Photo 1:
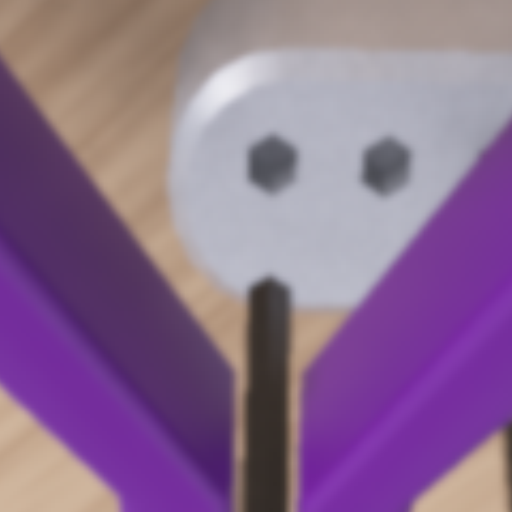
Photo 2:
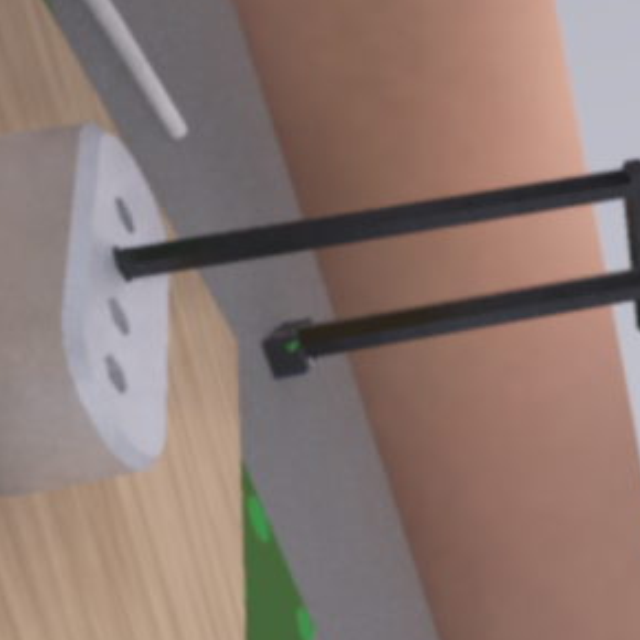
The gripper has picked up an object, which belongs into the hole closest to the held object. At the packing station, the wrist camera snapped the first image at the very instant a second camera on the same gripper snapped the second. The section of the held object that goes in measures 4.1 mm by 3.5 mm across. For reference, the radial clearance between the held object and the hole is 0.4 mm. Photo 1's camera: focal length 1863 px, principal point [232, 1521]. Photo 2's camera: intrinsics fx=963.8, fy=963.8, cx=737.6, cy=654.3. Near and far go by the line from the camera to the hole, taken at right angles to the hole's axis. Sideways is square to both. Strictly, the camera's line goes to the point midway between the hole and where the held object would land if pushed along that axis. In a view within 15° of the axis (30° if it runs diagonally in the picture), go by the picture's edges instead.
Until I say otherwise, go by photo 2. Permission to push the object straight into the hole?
Yes. It's lined up and straight, so slide it straight in.

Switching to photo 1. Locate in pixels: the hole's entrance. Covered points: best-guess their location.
[272, 165]

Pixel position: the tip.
[269, 299]

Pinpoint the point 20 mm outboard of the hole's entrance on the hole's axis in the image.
[269, 292]

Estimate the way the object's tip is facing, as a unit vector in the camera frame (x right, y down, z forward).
[0.02, -0.87, 0.49]

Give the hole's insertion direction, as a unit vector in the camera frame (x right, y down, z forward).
[0.02, -0.87, 0.49]

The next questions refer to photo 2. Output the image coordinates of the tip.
[300, 342]

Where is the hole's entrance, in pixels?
[115, 374]

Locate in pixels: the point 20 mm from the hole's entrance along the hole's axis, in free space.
[294, 342]

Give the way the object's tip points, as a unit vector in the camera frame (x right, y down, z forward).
[-0.96, 0.23, -0.14]

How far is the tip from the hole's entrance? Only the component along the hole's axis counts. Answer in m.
0.021 m

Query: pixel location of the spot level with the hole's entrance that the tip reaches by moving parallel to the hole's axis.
[116, 375]

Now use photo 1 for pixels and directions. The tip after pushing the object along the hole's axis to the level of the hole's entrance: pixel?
[272, 167]

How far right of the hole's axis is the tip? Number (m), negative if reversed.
0.000

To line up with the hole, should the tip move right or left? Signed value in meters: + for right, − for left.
0.000
